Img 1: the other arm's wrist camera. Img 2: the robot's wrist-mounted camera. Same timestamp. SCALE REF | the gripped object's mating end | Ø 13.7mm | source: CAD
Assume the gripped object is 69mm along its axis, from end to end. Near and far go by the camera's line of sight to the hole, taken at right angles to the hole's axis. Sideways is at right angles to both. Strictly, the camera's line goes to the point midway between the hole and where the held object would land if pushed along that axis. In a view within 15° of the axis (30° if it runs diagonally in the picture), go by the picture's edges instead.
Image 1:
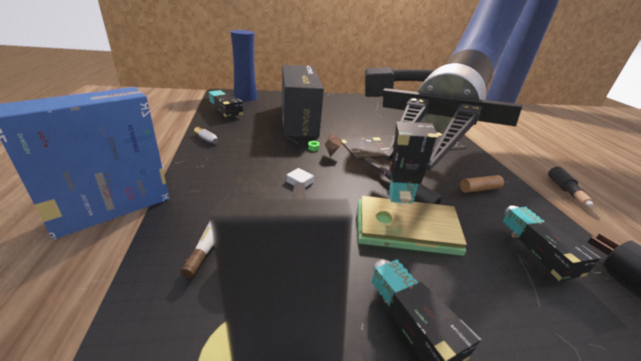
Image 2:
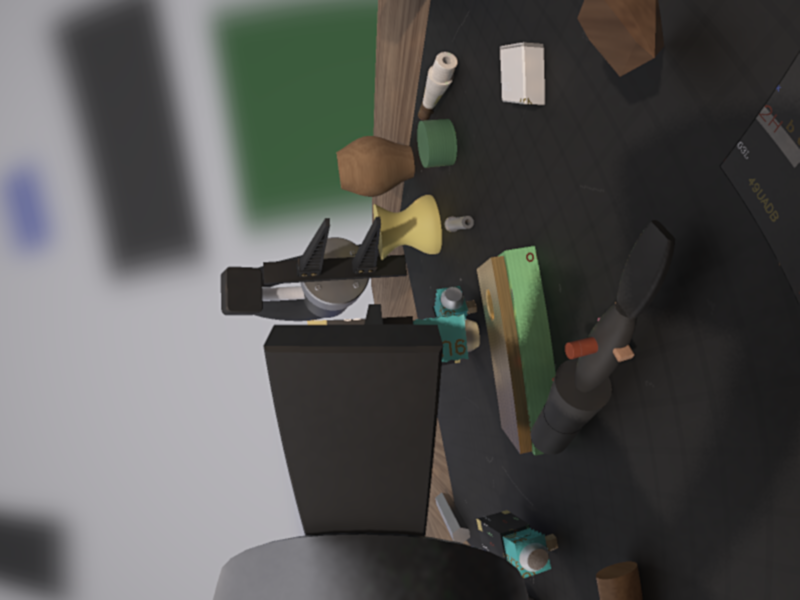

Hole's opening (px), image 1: (384, 216)
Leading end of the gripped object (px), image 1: (399, 202)
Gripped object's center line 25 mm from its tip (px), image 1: (405, 178)
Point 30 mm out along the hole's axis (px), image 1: (392, 191)
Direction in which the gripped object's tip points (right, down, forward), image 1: [-0.01, 0.79, 0.61]
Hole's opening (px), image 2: (489, 304)
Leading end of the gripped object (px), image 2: (476, 334)
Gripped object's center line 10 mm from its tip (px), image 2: (453, 337)
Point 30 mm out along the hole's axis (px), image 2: (424, 315)
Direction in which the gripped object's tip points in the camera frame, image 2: [0.99, -0.10, 0.02]
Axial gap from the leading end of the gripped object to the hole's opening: 9.4 mm
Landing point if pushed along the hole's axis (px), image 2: (498, 330)
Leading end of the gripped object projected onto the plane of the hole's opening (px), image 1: (396, 209)
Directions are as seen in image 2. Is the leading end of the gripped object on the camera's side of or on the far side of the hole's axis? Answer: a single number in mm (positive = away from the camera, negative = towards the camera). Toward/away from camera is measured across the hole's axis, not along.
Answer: -9.3
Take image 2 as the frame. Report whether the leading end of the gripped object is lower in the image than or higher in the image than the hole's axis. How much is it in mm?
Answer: 11.9 mm lower
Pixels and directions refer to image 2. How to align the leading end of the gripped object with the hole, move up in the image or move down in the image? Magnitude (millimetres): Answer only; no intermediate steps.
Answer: 11.9 mm up
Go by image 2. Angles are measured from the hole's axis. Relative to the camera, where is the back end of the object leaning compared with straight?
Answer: Toward the camera
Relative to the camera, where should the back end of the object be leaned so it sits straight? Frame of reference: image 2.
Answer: Away from the camera
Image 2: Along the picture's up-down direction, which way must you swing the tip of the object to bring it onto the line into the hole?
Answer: Upward
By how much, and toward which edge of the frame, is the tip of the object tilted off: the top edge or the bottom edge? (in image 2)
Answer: 4° toward the bottom edge
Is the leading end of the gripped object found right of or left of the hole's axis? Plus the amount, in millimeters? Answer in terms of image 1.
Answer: 8.0 mm right
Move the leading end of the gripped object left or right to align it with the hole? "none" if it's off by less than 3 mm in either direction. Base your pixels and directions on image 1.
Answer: Left
